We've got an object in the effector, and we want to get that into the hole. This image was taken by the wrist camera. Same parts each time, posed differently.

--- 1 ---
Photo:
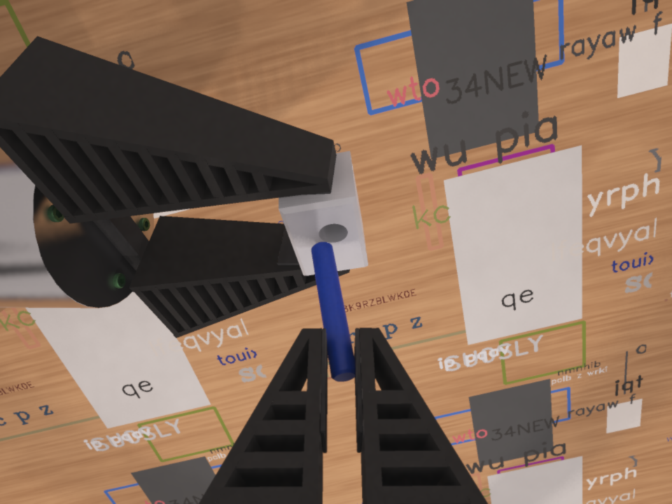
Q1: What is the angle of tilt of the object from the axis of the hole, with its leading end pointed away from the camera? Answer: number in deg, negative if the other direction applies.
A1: 0
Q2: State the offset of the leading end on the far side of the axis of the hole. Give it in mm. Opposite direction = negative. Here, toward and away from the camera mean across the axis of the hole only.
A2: 2
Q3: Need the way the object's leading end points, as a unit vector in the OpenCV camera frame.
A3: [-0.16, -0.78, 0.61]

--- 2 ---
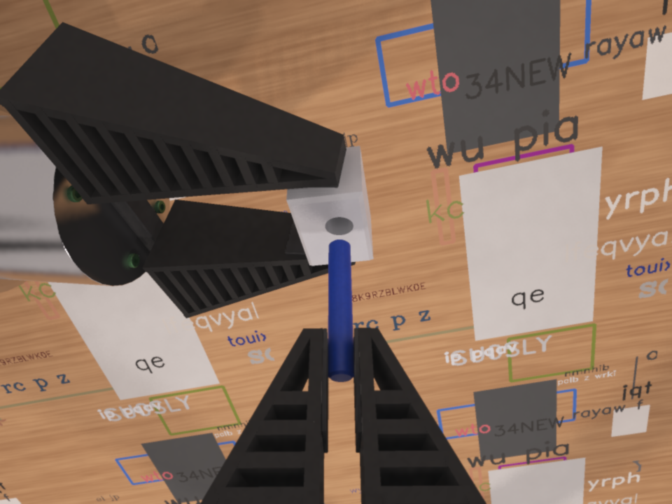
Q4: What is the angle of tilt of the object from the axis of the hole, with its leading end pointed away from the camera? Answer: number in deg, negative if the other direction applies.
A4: 0
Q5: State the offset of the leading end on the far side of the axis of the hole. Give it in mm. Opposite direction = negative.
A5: 1
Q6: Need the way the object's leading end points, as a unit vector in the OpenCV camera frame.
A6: [-0.01, -0.80, 0.60]

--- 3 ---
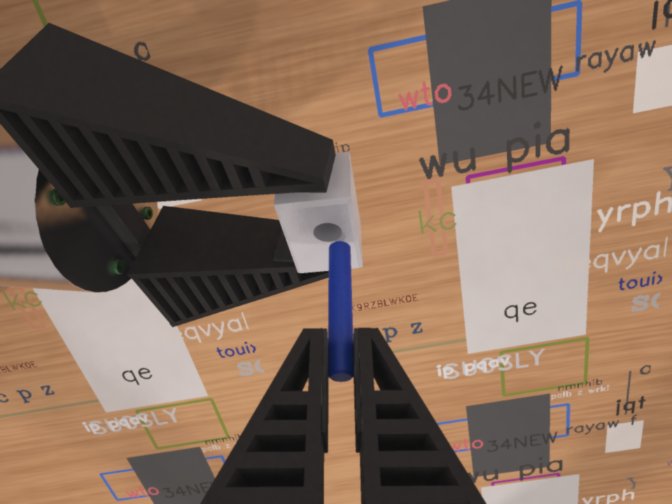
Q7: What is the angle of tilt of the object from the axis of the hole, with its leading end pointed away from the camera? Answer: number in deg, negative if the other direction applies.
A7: 0
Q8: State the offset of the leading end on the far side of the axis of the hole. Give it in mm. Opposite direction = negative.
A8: 2
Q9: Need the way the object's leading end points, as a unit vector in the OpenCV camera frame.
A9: [0.00, -0.79, 0.62]

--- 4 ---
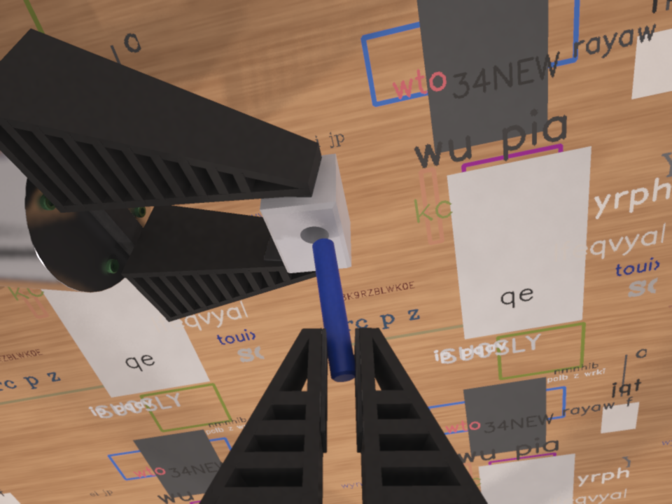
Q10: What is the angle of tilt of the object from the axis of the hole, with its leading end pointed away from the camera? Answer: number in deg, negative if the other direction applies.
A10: 0
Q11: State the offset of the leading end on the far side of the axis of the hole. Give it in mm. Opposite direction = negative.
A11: -1
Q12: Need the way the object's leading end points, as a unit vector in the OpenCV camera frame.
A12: [-0.14, -0.81, 0.56]

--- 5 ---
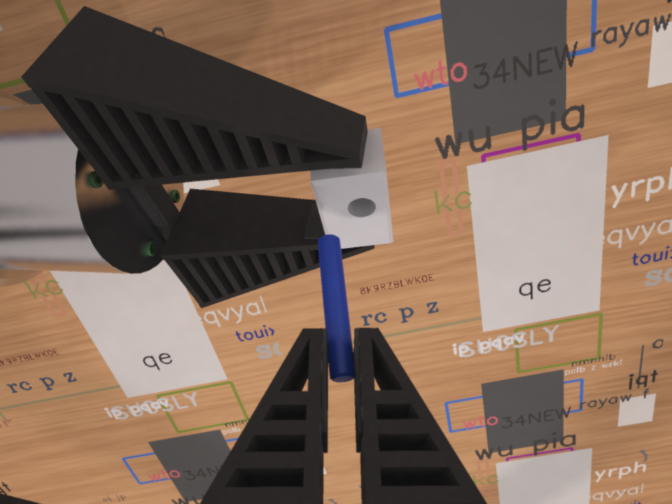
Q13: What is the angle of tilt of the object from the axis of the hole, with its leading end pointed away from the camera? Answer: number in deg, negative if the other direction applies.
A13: -6
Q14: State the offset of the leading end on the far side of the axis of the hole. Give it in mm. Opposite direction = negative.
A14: 0
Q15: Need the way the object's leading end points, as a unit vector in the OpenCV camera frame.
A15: [-0.10, -0.85, 0.51]

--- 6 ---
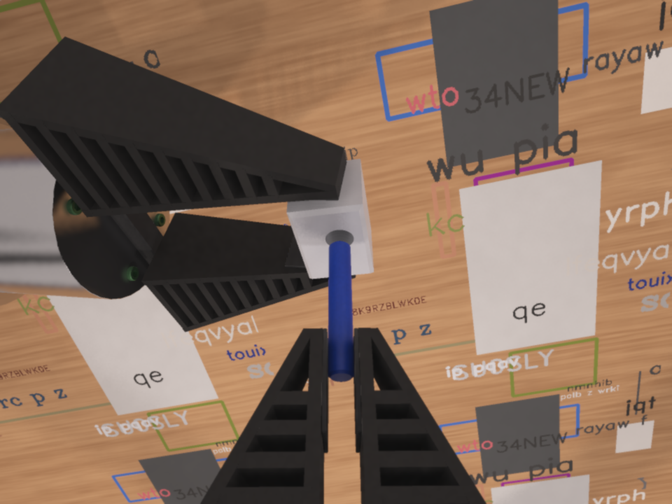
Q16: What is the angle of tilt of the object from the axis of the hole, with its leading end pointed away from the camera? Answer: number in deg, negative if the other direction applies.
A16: 0
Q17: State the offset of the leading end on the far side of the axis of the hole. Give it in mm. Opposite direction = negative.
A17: 0
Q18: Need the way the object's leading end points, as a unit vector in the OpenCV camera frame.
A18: [0.00, -0.79, 0.62]
